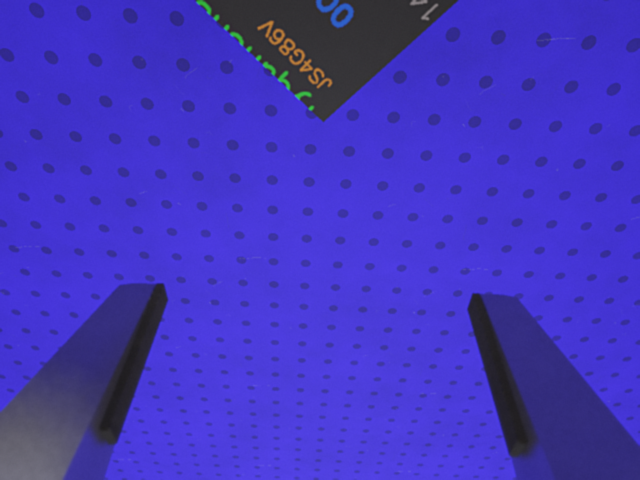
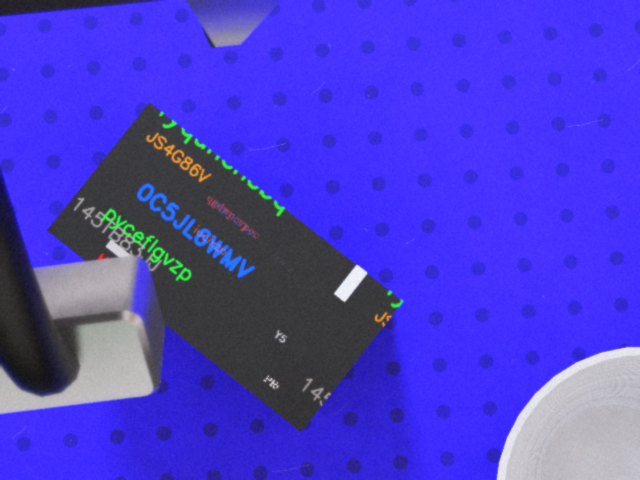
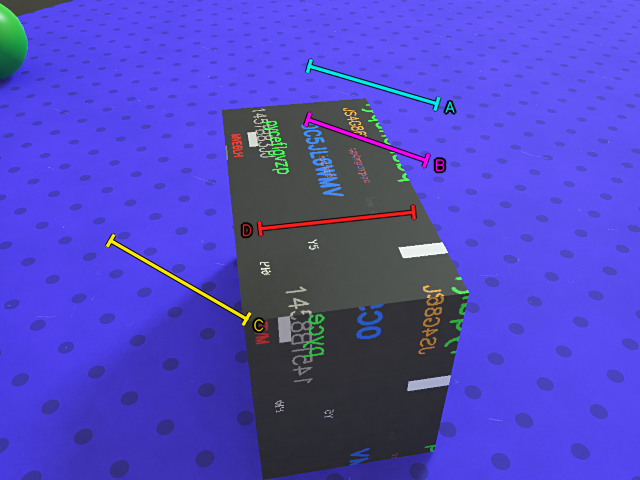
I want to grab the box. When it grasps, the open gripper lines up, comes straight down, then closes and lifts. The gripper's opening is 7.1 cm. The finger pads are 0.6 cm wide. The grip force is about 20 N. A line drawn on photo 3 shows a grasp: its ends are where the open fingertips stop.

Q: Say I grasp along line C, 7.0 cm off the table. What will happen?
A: A finger hits the box on the way in.
